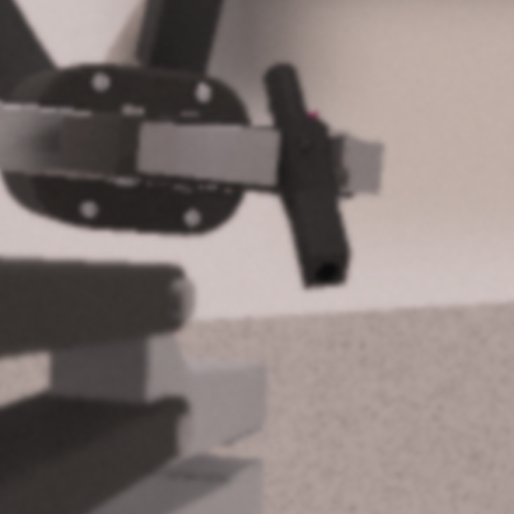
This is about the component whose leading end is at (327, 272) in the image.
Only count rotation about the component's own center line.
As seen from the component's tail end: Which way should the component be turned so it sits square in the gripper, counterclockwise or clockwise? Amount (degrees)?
18° counterclockwise
